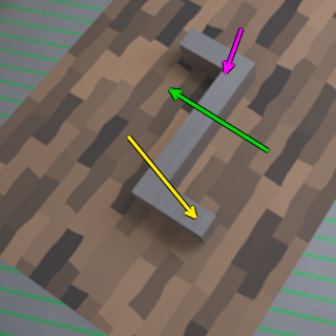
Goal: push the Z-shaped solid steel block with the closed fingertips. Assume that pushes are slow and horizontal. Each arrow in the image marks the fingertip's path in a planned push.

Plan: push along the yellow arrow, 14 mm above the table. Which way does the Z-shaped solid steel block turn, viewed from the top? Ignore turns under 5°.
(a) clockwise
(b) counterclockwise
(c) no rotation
b
